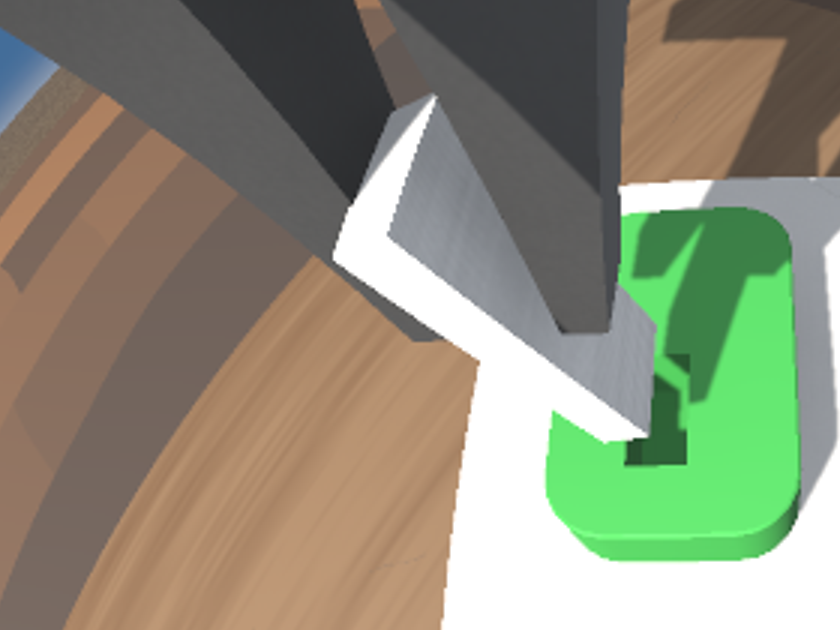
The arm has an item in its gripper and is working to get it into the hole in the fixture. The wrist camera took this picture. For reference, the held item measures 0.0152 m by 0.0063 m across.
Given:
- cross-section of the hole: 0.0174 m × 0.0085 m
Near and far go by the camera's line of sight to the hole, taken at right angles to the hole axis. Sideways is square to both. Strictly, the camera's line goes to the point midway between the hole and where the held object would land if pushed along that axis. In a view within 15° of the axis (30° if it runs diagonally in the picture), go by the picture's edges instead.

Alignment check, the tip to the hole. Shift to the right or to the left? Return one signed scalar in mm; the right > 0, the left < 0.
2.2
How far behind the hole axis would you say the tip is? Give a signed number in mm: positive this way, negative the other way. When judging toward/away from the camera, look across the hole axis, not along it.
-0.9
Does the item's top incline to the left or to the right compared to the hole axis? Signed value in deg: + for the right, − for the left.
-16
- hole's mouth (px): (658, 407)
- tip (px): (630, 382)
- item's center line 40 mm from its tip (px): (415, 195)
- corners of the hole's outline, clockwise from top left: (632, 355), (690, 353), (686, 464), (624, 466)
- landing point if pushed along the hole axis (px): (645, 418)
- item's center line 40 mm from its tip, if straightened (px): (538, 135)
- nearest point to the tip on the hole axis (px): (644, 370)
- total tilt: 17 deg
